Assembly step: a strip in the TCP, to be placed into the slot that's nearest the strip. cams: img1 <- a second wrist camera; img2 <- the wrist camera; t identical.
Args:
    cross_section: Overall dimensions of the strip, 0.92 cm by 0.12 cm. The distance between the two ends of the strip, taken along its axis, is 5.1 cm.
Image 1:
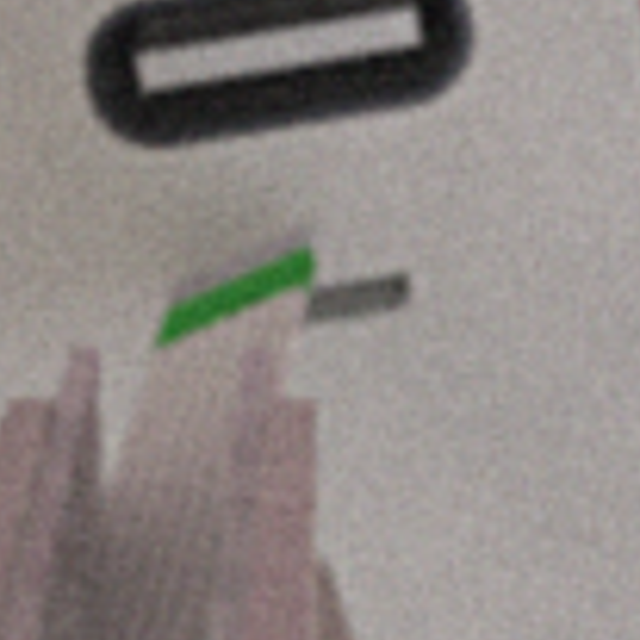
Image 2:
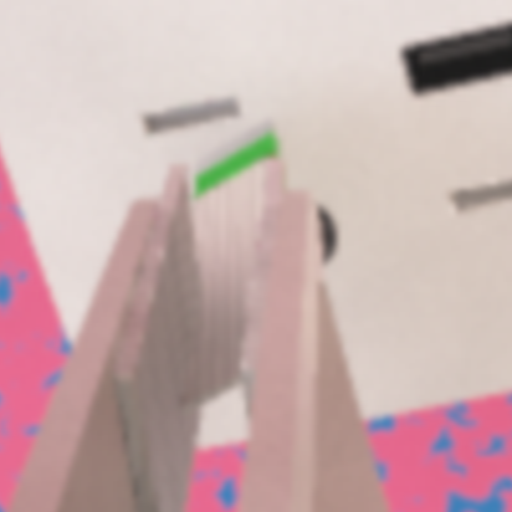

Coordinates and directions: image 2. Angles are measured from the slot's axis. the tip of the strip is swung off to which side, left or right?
left
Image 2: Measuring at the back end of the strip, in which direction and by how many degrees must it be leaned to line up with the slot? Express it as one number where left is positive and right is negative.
+4°
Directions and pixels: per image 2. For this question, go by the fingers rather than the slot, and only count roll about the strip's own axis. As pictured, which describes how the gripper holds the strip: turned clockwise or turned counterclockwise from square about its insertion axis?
It's held turned counterclockwise from square.
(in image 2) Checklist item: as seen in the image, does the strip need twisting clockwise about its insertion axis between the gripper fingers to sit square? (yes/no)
Yes
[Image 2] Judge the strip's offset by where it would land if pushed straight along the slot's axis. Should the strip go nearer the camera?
Yes
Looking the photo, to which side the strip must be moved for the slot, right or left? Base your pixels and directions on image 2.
Left
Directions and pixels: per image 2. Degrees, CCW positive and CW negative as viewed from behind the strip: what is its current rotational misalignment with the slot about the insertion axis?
17°
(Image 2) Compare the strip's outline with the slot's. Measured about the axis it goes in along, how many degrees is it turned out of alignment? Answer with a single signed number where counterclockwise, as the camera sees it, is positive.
+17 degrees
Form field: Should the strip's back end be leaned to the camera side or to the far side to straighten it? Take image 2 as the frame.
The back end should be leaned 5° to the far side.
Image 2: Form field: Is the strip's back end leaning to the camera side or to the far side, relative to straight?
The back end leans 5° to the camera side.
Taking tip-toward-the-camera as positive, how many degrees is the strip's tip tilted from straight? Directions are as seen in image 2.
-5 degrees
